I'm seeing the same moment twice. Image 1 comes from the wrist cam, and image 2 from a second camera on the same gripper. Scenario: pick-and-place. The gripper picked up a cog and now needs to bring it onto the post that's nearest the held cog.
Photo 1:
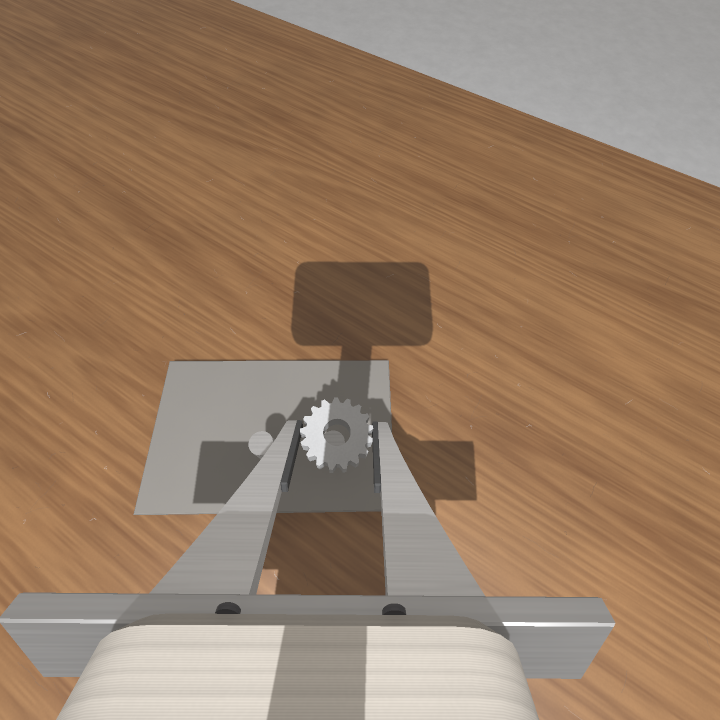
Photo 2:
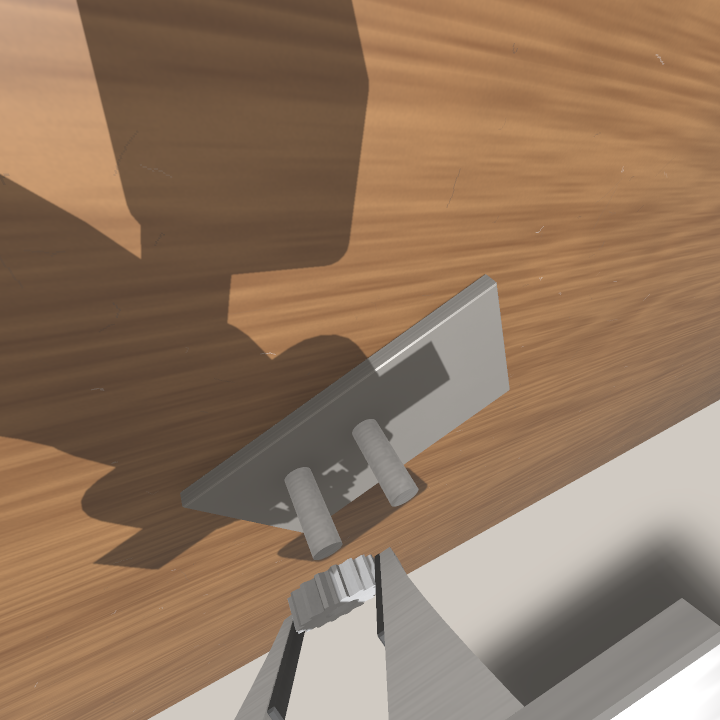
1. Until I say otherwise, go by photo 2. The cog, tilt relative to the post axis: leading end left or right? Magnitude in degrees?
Right, 2°
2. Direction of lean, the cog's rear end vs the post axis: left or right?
Left
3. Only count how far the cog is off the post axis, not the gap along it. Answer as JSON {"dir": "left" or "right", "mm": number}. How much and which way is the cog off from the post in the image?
{"dir": "left", "mm": 2}
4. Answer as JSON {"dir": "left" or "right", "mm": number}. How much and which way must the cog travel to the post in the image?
{"dir": "right", "mm": 2}
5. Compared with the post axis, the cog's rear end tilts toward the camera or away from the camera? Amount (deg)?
Away, 1°
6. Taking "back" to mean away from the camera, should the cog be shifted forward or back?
forward
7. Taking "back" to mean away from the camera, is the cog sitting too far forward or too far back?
too far back
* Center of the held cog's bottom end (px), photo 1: (337, 437)
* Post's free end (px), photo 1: (332, 442)
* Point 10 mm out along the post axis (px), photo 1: (331, 436)
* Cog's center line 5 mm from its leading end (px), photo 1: (337, 434)
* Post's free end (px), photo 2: (328, 551)
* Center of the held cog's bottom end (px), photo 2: (332, 578)
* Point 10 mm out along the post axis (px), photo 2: (340, 581)
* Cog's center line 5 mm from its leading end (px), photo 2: (338, 594)
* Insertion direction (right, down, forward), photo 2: [-0.45, -0.65, 0.61]
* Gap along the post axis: 8 mm
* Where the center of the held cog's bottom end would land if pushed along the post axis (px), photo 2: (323, 555)
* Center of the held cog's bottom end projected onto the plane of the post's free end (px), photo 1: (337, 441)
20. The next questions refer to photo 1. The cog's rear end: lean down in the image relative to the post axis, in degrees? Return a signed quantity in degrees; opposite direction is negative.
0
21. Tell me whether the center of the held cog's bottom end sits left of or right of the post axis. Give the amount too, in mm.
Right, 2 mm
